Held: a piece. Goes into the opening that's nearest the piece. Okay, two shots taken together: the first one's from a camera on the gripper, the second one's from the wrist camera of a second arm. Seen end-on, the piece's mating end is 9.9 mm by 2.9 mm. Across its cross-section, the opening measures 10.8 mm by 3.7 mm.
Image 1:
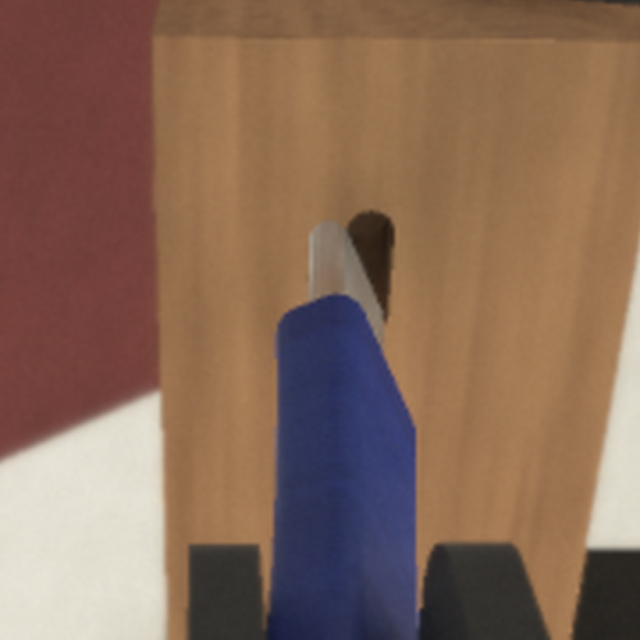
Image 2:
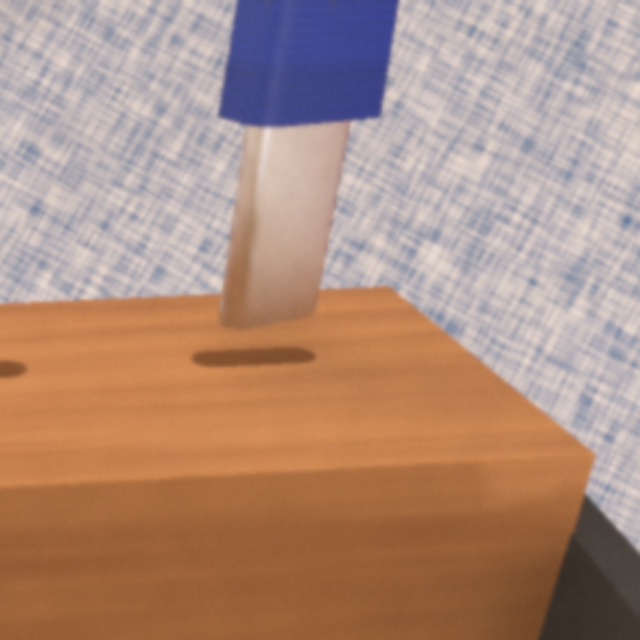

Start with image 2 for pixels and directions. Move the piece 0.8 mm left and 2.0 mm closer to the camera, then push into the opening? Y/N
No. Tilt the piece's back end 3 degrees left, pivoting on its tip. Roll it 25 degrees clockwise, as seen from its back end. Then make that move, and push it straight in.
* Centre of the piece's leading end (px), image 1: [346, 275]
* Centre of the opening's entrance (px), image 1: [367, 274]
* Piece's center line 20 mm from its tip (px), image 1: [347, 410]
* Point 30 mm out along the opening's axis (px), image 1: [368, 501]
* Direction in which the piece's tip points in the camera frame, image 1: [0.09, -0.63, 0.77]
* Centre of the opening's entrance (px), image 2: [253, 357]
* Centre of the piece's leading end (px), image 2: [267, 317]
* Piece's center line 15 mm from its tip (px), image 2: [297, 134]
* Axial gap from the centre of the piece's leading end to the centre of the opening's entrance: 2.8 mm
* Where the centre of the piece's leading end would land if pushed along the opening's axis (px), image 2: [263, 348]
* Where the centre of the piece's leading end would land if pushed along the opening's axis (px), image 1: [347, 257]
